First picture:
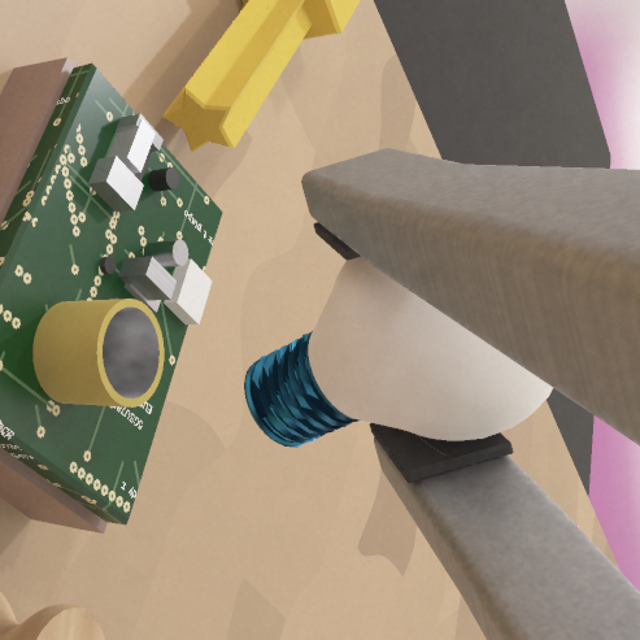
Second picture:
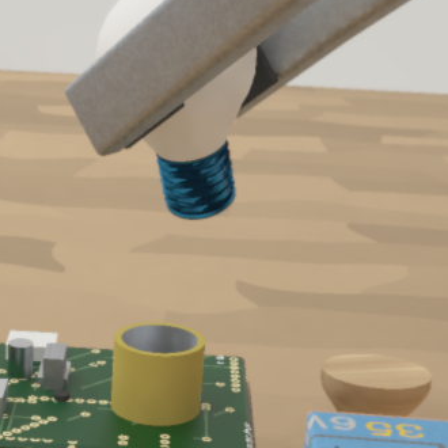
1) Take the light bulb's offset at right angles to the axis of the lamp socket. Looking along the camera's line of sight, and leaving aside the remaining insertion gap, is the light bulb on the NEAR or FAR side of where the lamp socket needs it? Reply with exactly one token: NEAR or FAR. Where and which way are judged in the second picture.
FAR
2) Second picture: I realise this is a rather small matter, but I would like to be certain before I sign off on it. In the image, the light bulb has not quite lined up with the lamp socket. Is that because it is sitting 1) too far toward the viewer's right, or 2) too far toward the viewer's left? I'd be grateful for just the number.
1
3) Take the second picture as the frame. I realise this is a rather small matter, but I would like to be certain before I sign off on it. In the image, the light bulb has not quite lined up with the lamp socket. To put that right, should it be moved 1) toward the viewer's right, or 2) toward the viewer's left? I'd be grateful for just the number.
2
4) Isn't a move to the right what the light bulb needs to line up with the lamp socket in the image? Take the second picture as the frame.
No
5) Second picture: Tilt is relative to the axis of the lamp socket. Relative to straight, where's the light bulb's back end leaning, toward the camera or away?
It's leaning toward the camera.
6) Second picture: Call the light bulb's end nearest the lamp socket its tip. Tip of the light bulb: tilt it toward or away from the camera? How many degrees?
Toward, 20.5°
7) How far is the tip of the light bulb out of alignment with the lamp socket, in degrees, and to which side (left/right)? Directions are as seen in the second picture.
12.2 degrees, right
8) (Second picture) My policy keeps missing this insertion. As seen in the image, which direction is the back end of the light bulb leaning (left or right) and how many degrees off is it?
Left, 12.2 degrees
